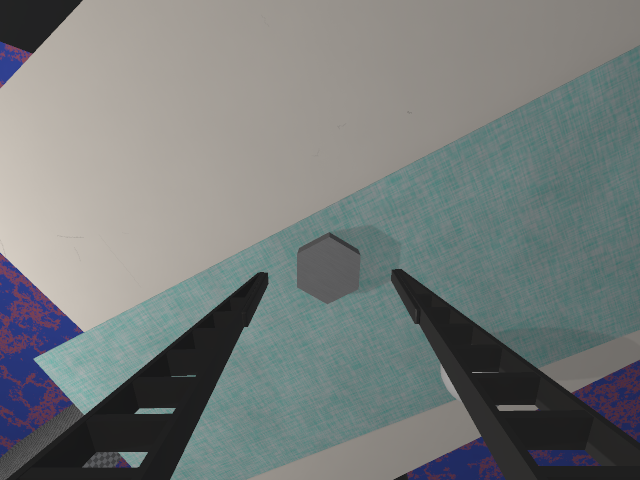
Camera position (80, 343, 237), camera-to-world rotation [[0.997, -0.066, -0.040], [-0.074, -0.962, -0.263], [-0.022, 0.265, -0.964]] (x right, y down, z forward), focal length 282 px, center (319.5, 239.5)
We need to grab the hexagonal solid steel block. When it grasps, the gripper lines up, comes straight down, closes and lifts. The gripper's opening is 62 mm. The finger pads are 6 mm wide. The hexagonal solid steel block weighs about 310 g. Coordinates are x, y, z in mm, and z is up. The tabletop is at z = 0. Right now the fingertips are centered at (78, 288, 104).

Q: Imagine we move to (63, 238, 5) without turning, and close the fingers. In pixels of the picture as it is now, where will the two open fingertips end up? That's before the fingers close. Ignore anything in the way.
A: (280, 287) and (350, 285)

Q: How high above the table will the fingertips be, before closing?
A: 5 mm

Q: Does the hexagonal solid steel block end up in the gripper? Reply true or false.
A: false

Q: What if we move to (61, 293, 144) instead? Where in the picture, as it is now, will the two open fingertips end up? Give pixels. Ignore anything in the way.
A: (201, 310) and (369, 307)

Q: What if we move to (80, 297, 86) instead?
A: (276, 249) and (387, 246)

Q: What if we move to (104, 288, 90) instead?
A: (319, 265) and (432, 262)

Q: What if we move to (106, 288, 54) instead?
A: (324, 246) and (417, 243)
